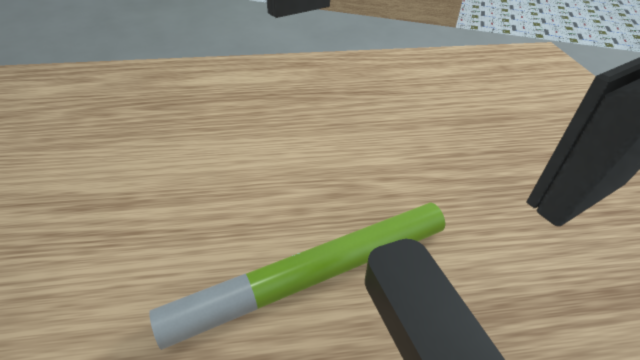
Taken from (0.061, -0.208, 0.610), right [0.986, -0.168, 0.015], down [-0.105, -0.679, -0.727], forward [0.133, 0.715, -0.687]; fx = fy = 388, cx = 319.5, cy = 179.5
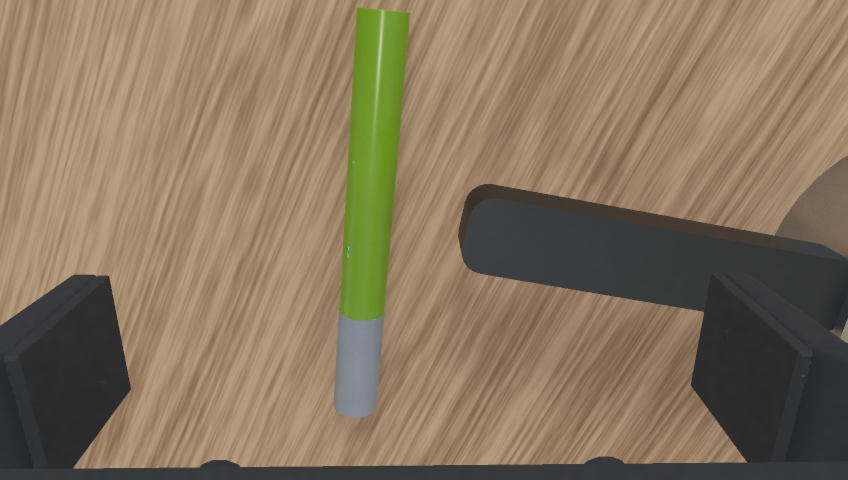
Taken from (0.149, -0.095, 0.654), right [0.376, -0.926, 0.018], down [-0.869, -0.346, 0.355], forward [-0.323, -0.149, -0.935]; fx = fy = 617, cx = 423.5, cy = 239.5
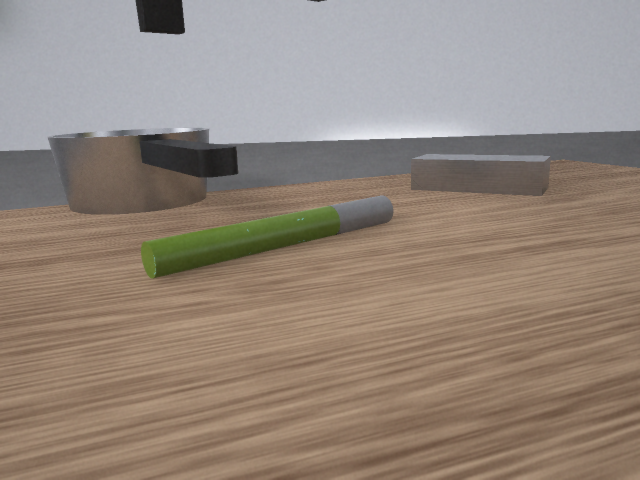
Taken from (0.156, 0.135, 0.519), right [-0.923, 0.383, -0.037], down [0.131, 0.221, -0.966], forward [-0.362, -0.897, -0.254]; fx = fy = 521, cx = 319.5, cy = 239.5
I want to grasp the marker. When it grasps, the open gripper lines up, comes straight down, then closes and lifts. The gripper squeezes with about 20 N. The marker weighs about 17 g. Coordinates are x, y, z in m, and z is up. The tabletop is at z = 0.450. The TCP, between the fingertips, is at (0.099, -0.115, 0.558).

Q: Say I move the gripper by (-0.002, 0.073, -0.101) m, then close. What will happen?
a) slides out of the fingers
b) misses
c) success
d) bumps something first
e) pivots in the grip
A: d

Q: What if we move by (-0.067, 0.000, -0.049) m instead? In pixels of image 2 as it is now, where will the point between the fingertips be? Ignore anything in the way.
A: (325, 440)

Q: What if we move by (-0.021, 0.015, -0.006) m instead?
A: (300, 380)

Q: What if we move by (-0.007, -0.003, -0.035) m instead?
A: (414, 288)

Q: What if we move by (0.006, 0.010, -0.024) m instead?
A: (376, 234)

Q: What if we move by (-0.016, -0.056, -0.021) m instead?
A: (609, 423)

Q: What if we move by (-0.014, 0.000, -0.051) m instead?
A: (393, 277)

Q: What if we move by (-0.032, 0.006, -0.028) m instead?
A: (337, 374)
